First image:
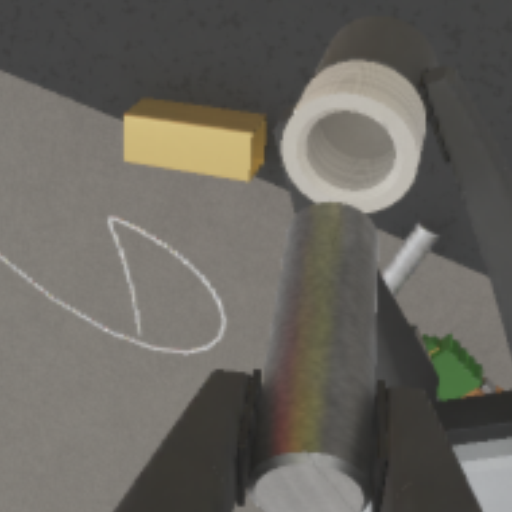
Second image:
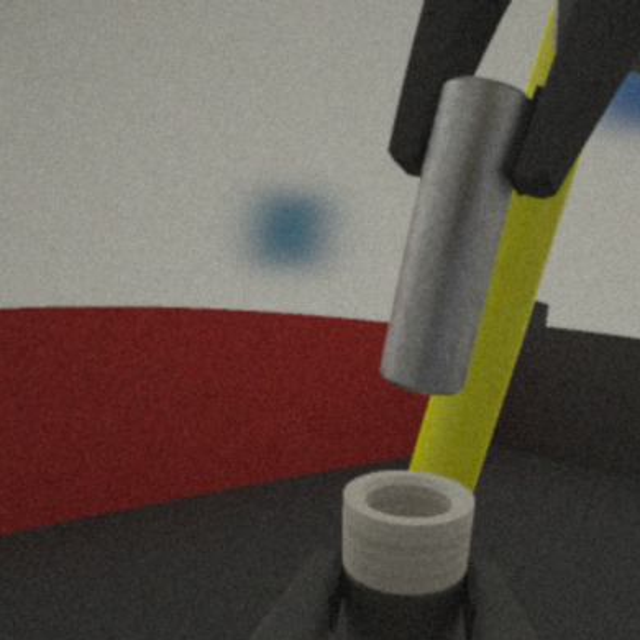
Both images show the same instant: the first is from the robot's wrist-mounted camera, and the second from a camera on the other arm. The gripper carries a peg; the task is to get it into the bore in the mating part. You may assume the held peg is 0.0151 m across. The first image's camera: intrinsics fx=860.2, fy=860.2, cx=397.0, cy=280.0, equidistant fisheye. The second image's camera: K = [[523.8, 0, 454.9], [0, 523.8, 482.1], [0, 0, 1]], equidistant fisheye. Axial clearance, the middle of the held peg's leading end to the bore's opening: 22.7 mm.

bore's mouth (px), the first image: (348, 155)
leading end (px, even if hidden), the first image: (332, 236)
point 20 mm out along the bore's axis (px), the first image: (327, 215)
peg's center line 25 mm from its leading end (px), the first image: (322, 340)
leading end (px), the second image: (421, 382)
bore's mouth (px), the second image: (409, 494)
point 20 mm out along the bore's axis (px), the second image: (417, 394)
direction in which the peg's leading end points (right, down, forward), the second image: [-0.22, 0.88, 0.42]
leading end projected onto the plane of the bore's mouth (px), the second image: (411, 500)
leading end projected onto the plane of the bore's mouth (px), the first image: (356, 166)
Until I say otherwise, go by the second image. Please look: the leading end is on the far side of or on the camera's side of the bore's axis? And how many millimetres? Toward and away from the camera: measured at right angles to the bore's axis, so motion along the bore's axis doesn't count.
2.6 mm to the camera's side
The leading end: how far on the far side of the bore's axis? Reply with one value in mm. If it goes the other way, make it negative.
-2.6
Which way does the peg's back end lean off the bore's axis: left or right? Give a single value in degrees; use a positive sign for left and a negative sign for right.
-7
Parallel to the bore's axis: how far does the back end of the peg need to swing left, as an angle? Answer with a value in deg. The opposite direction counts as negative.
7
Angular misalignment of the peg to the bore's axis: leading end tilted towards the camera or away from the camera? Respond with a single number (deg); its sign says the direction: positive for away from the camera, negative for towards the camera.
4
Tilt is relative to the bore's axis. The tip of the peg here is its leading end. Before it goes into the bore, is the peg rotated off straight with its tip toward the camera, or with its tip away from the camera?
It's rotated with its tip away from the camera.
